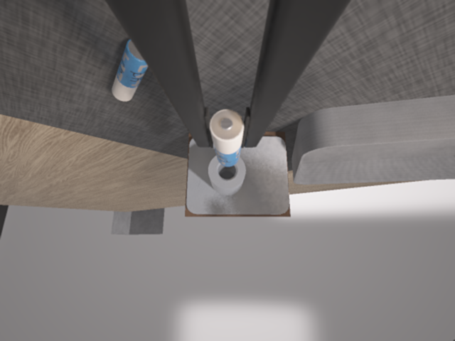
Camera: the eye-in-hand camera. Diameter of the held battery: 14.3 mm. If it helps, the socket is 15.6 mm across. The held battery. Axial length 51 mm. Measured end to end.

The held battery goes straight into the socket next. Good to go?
Not yet. Tilt the held battery's rear end 4 deg toward the top of the picture, pivoting on its tip. Shift the held battery 0.7 mm to the left and 3.5 mm toward the top of the picture. Then push it straight in.
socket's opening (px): (227,170)
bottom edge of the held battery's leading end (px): (228,166)
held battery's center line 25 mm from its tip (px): (227,143)
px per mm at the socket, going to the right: 1.2
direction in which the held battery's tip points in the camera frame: [0.01, 0.19, 0.98]

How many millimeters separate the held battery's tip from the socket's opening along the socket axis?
Hard to tell when looking along the axis: roughly 37 to 56 mm. A look from the side would help.
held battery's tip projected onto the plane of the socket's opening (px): (227,174)
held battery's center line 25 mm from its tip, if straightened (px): (228,140)
